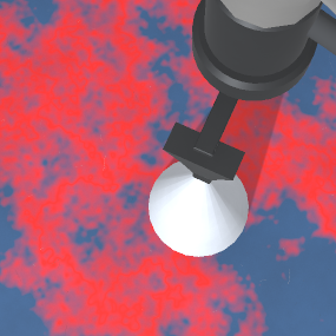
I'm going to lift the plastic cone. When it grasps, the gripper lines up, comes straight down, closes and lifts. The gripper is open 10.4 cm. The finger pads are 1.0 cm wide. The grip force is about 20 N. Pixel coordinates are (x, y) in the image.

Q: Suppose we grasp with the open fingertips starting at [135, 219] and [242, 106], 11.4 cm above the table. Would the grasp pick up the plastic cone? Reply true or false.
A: false
